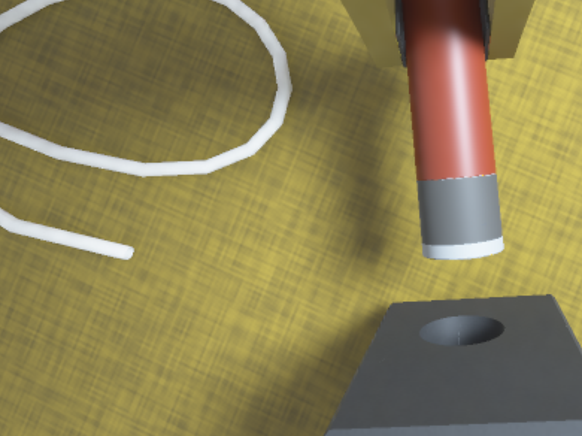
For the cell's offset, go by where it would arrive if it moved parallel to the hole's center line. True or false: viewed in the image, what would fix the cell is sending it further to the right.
False
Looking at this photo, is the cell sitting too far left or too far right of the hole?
It's sitting too far right.
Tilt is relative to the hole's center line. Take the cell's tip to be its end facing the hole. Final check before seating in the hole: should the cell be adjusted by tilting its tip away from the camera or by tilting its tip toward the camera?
It should be adjusted by tilting its tip 2° away from the camera.
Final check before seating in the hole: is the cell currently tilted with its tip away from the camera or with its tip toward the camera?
It is tilted with its tip 2° toward the camera.
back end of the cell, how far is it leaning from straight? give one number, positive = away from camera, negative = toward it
+2°
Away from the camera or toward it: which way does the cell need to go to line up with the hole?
away
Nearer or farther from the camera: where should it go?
farther
